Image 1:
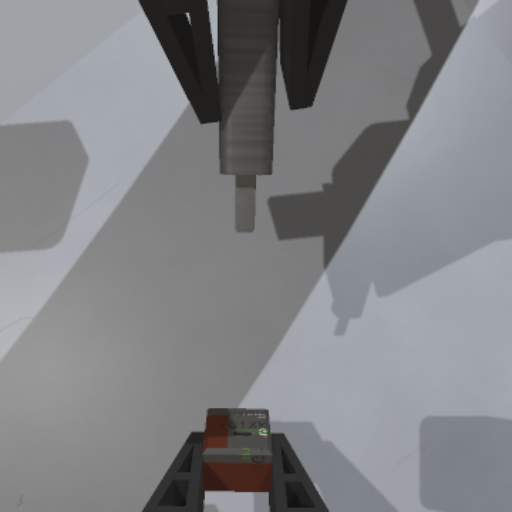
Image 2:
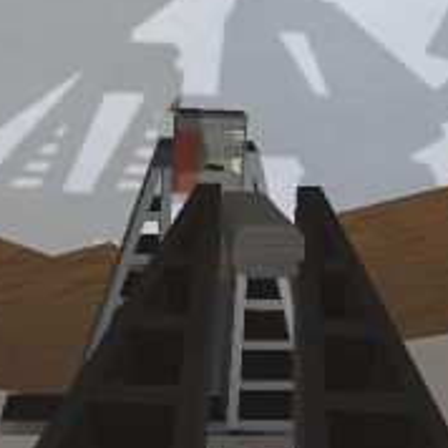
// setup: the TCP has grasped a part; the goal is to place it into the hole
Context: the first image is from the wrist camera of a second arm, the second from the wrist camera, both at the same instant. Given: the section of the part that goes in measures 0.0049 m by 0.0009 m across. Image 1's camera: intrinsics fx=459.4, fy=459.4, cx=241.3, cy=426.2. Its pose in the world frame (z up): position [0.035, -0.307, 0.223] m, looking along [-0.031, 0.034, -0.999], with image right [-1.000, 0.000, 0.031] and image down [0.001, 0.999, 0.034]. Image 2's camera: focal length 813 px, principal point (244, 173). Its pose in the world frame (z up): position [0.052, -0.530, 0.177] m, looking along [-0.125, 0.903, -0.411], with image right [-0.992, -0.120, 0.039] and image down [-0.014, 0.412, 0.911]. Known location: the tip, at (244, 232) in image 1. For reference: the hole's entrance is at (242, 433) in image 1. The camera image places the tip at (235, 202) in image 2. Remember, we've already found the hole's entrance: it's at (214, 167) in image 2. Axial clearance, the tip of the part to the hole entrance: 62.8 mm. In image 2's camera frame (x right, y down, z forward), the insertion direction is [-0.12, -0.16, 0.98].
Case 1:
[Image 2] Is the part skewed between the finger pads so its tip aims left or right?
Left

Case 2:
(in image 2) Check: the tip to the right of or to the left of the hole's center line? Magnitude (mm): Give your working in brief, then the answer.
Tip at (235, 202), hole at (214, 167)
Gap along the axis ≈ 62.8 mm
Pushed straight in, it lands at (213, 163)
Its miss has a component of 1.1 px left
Scale that way ≈ 3.18 px/mm
Offset = 1.1 / 3.18 = 0.3 mm
Answer: Left, 0.3 mm

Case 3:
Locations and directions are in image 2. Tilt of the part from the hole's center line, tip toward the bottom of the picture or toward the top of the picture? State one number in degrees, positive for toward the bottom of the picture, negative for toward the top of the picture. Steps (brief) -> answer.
Tip at (235, 202)
50 mm back along its center line: (266, 247)
If it were straight, that would be at (267, 257)
The difference has a component of 9.5 px toward the top of the picture
At about 5.49 px/mm, that's 9.5 / 5.49 = 1.7 mm
Its back end leans asin(1.7 / 50) = 2° that way, so its tip points toward the bottom of the picture
Answer: 2

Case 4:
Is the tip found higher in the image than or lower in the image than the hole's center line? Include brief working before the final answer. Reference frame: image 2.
Tip at (235, 202), hole at (214, 167)
Gap along the axis ≈ 62.8 mm
Pushed straight in, it lands at (213, 163)
Its miss has a component of 4.1 px toward the top of the picture
Scale that way ≈ 3.16 px/mm
Offset = 4.1 / 3.16 = 1.3 mm
Answer: Higher

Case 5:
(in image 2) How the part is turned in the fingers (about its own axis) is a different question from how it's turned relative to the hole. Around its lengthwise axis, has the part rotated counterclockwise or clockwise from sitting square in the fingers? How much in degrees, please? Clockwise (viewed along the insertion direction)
Hard to tell from this view: somewhere between 9 degrees clockwise and 29 degrees counterclockwise. I'd look again from closer, or from another side.

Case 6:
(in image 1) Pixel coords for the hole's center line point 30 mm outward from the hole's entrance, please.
(244, 351)

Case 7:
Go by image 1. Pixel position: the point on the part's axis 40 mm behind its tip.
(247, 26)

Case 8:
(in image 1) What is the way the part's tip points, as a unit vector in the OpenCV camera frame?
[-0.01, 0.83, 0.55]

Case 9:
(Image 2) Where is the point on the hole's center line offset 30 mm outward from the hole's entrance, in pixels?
(224, 183)

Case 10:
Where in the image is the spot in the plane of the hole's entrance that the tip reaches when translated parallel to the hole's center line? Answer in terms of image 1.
(240, 431)
